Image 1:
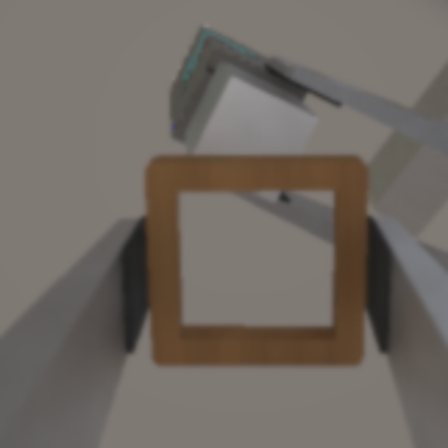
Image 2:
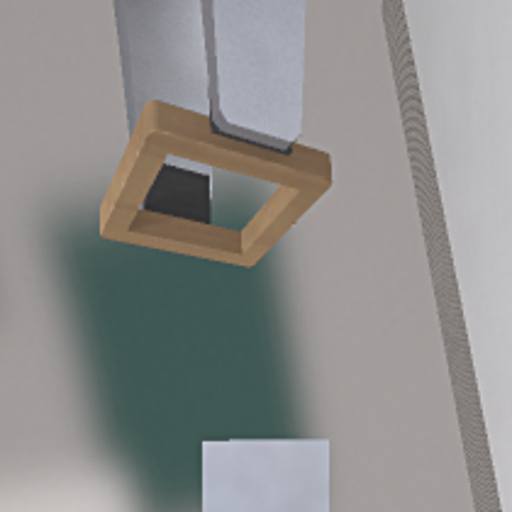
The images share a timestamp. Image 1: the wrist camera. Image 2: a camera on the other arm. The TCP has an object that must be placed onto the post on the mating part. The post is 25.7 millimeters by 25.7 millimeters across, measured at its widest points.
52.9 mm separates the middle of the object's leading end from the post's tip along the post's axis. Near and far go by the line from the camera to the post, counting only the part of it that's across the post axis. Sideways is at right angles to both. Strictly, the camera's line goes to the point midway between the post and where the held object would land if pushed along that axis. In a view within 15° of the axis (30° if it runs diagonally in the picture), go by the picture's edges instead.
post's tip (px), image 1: x=253, y=141
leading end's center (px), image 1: x=257, y=255
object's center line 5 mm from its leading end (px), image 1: x=256, y=265
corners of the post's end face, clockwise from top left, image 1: x=231, y=76, x=319, y=118, x=275, y=203, x=187, y=164
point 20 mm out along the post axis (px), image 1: x=263, y=159
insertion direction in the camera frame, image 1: [-0.10, -0.22, 0.97]
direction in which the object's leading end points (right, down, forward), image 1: [0.02, -0.22, 0.98]
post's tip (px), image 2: x=265, y=446
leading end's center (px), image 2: x=210, y=211
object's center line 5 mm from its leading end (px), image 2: x=209, y=190
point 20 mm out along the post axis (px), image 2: x=265, y=357
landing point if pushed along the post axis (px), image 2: x=210, y=446
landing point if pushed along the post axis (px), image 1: x=233, y=181
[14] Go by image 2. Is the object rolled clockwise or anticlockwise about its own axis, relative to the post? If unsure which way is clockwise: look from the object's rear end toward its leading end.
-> anticlockwise
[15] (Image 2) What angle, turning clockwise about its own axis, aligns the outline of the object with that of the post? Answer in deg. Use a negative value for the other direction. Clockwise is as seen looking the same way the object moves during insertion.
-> 27.0
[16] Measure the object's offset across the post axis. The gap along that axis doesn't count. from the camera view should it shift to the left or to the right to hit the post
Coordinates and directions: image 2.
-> to the right
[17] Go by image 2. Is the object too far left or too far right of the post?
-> left
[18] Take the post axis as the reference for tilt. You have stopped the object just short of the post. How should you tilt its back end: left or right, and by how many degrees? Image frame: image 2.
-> Right, 2.4°
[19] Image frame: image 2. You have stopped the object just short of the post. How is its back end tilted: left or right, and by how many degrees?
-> Left, 2.4°
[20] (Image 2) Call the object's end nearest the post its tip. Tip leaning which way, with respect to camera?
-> Toward the camera.
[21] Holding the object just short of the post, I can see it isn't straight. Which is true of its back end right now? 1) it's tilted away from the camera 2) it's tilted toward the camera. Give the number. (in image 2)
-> 1
